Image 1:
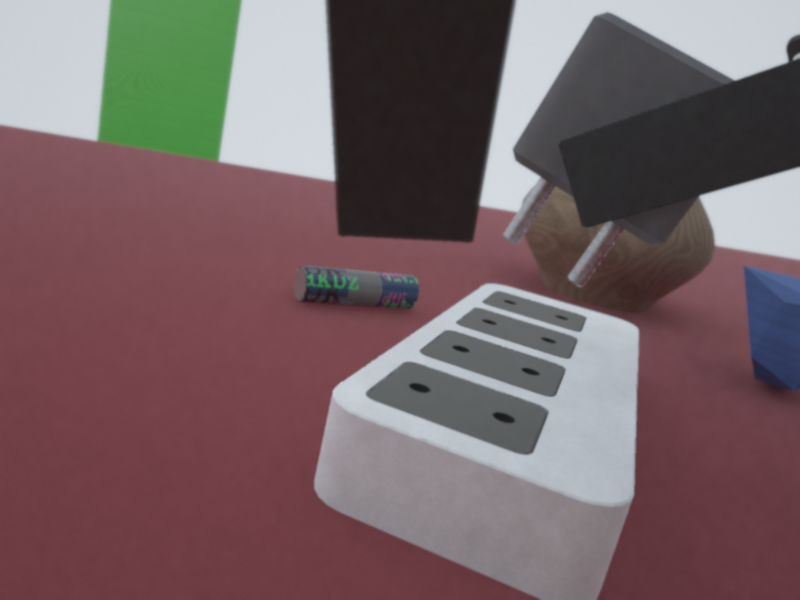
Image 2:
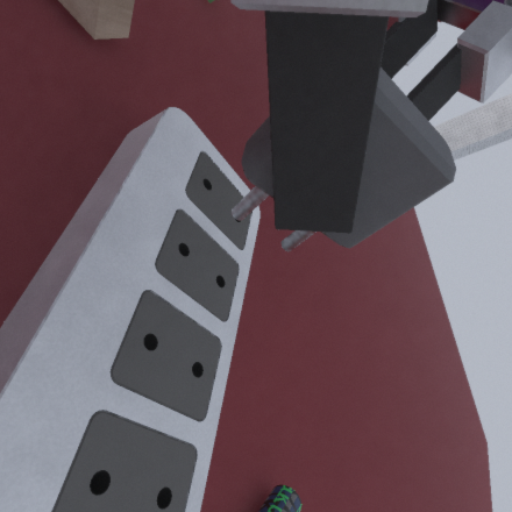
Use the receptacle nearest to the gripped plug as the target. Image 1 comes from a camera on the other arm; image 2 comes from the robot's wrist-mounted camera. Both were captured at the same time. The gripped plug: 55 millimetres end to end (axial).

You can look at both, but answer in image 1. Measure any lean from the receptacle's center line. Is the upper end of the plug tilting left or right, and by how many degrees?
Right, 18.0 degrees
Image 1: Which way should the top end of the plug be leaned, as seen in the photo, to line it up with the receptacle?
Left
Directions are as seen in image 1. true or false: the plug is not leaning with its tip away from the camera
false
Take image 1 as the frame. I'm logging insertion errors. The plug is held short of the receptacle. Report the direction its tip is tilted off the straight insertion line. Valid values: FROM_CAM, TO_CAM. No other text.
FROM_CAM
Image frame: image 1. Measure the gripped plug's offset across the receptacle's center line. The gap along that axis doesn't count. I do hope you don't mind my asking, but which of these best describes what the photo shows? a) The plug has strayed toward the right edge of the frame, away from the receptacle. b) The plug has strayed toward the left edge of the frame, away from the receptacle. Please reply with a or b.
a
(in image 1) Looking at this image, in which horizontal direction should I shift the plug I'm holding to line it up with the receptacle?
To the left.
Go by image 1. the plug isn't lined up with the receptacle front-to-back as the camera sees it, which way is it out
forward, toward the camera
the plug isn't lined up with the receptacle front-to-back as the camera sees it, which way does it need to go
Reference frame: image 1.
back, away from the camera
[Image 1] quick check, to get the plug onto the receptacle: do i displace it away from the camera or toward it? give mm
away from the camera, 1 mm
